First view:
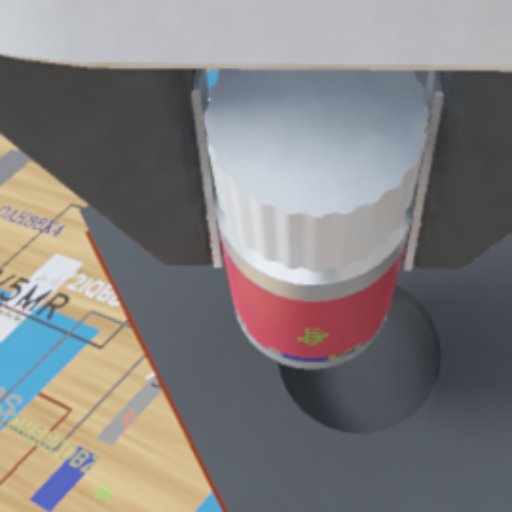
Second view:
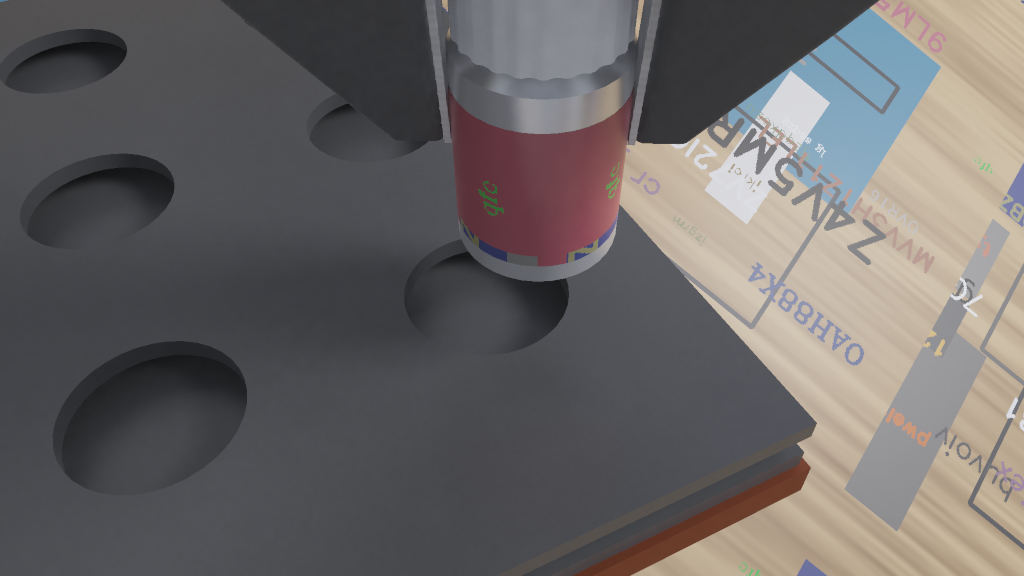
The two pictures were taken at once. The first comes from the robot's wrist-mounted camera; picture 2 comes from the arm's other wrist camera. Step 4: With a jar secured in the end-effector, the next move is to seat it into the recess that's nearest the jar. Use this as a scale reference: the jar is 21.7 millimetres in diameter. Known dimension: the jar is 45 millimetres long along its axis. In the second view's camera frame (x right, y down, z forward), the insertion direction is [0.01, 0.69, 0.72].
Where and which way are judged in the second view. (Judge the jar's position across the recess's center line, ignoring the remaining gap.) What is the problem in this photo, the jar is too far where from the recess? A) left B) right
B
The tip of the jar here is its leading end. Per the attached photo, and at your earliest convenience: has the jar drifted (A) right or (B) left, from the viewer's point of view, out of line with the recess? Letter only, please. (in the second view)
A
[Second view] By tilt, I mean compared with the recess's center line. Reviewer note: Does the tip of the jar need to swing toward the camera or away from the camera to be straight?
The tip needs to swing 3.2° toward the camera.
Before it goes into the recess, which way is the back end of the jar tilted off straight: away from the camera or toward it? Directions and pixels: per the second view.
The back end is tilted 3.2° toward the camera.
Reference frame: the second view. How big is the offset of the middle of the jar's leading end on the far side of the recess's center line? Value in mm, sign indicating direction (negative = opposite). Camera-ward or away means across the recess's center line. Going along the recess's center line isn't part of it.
-4
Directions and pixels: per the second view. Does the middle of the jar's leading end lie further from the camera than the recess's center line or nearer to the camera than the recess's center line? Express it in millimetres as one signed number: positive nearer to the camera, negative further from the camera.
4
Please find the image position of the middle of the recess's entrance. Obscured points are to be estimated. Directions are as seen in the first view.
(359, 353)
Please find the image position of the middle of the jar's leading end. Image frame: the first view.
(311, 299)
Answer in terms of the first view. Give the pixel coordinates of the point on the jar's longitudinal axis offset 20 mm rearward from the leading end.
(313, 236)
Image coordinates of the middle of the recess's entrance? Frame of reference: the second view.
(486, 291)
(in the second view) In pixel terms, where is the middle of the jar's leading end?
(537, 232)
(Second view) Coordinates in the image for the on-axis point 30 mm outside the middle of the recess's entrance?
(480, 133)
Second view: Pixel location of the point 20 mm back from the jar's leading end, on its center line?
(539, 118)
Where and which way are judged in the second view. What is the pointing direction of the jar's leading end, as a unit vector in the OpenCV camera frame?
[0.01, 0.65, 0.76]
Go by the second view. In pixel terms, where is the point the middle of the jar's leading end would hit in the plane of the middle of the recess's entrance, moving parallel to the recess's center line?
(535, 308)
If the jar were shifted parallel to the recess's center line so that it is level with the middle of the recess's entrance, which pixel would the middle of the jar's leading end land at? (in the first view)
(310, 332)
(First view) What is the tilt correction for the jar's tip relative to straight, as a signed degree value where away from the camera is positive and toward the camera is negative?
+3.2°
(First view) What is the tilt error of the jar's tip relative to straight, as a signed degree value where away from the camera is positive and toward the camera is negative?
-3.2°
